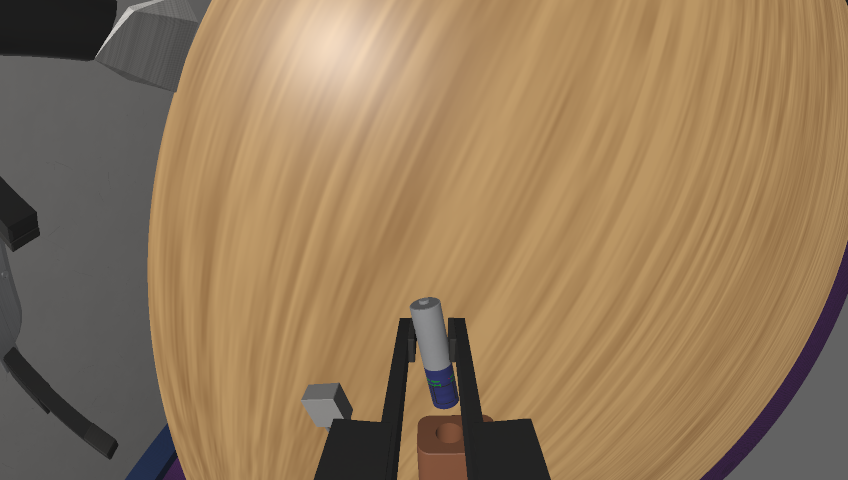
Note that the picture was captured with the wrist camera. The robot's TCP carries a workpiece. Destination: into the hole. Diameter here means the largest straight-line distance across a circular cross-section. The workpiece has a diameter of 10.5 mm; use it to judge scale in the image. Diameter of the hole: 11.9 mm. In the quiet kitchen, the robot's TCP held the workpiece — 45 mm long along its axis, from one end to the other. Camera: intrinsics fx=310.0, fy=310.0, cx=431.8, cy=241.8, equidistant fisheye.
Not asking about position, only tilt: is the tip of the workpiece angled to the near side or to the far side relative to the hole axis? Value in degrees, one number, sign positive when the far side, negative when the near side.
-3
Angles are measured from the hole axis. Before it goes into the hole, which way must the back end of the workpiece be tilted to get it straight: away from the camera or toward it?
The back end must be tilted 3° toward the camera.
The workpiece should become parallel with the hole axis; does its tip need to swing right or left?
Left
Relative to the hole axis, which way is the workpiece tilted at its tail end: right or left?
Left
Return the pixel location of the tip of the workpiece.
(446, 401)
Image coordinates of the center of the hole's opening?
(449, 432)
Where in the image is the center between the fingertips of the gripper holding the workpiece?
(432, 328)
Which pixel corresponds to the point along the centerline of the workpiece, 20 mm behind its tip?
(437, 361)
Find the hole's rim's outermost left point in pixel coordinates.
(435, 432)
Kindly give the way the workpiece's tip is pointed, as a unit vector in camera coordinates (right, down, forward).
[0.18, 0.96, 0.21]
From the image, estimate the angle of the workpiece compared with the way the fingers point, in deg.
94
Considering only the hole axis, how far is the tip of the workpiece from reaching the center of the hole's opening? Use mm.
21.1 mm
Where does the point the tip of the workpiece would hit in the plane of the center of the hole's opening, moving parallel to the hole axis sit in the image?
(444, 433)
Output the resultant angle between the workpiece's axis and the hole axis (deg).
11
